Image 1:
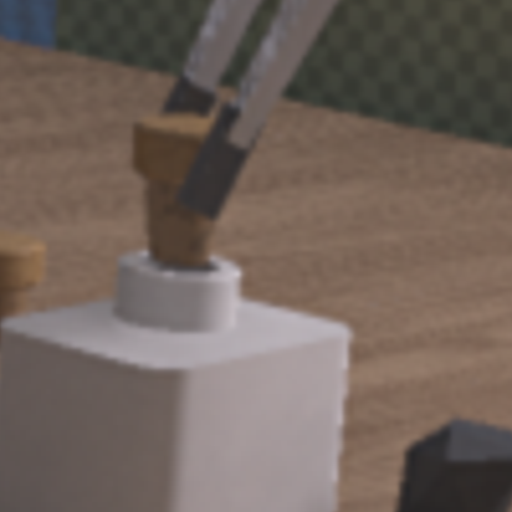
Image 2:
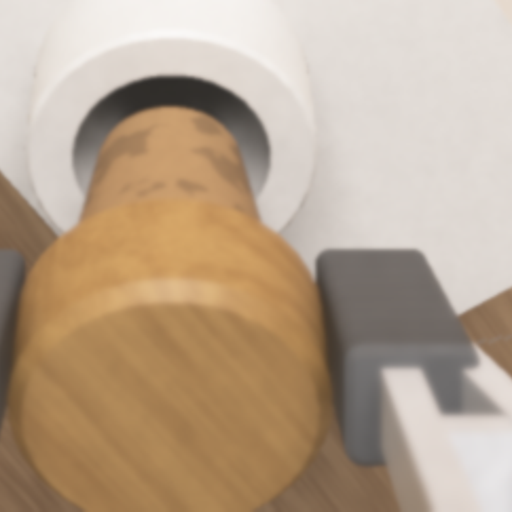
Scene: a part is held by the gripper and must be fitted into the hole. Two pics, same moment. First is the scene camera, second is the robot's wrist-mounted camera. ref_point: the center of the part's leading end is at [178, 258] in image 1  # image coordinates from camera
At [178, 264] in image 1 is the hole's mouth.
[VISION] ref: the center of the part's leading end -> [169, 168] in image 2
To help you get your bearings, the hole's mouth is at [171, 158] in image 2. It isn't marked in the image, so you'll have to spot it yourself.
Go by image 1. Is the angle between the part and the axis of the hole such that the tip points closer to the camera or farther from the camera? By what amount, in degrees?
0 degrees
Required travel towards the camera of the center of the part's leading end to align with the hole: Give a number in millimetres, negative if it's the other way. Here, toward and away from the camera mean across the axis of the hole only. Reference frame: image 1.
0.1
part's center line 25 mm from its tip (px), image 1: [188, 133]
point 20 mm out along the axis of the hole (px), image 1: [187, 164]
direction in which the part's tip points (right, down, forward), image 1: [-0.08, 0.99, 0.14]
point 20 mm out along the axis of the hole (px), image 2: [171, 331]
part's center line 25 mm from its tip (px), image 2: [170, 398]
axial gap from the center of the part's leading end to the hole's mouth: 1.2 mm
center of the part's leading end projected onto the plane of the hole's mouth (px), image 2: [169, 160]
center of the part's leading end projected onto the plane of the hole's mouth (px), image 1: [178, 264]
